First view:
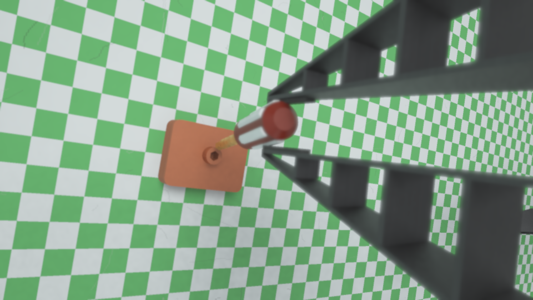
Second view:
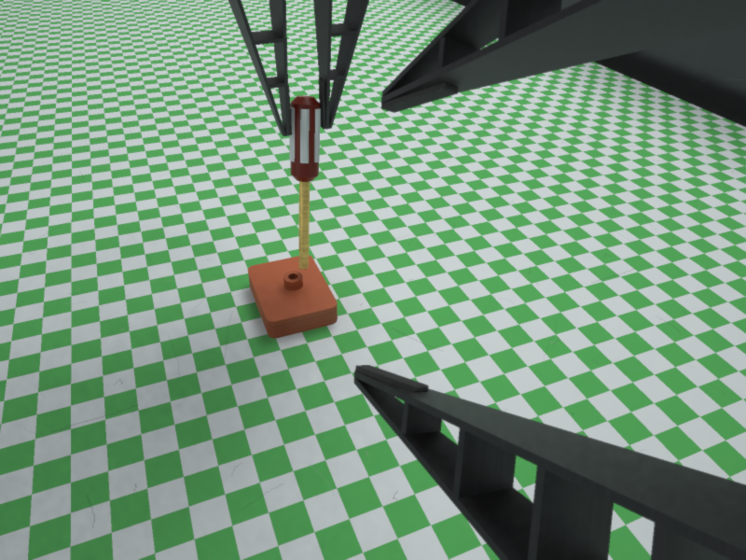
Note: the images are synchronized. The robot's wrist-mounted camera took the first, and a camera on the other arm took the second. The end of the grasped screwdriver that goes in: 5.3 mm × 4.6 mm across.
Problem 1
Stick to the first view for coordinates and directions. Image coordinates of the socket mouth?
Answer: [214, 155]
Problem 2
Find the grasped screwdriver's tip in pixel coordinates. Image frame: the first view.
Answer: [219, 145]
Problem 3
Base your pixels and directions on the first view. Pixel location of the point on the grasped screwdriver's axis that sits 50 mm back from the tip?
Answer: [248, 133]
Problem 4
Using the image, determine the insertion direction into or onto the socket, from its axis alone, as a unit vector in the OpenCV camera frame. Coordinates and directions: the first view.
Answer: [-0.56, -0.06, 0.83]
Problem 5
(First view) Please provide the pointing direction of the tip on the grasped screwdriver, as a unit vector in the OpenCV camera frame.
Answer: [-0.38, 0.10, 0.92]
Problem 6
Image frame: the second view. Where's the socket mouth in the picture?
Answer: [292, 276]
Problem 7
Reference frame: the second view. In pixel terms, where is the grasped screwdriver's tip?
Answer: [303, 268]
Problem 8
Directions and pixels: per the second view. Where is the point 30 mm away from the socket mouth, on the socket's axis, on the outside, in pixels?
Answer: [289, 229]
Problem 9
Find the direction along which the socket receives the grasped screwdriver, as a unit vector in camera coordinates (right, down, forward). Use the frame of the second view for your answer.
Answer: [-0.02, 0.80, 0.61]
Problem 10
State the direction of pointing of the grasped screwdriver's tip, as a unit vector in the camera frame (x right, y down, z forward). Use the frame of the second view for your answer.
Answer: [-0.05, 0.92, 0.38]
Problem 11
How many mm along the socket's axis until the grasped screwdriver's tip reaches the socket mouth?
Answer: 3.9 mm
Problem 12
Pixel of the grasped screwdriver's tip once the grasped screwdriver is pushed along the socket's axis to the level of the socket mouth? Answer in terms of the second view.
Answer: [304, 274]
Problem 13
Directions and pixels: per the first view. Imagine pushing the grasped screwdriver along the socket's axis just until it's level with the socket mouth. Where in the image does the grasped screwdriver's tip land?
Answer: [216, 145]
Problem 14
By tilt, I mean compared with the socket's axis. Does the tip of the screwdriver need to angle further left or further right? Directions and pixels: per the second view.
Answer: Further right
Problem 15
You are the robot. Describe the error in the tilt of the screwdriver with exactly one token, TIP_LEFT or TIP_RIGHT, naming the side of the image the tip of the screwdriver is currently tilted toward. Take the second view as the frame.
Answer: TIP_LEFT
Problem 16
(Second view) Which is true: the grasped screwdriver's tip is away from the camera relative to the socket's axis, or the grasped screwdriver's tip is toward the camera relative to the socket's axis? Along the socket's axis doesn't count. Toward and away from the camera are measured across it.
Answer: away
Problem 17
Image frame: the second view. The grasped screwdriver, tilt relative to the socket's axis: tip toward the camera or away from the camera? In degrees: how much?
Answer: toward, 14°
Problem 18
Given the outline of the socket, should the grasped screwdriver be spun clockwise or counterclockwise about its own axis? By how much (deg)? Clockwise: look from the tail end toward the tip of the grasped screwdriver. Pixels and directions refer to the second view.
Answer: Unclear from this view: probably between 22° clockwise and 6° counterclockwise. I'd look again from closer, or from another side.
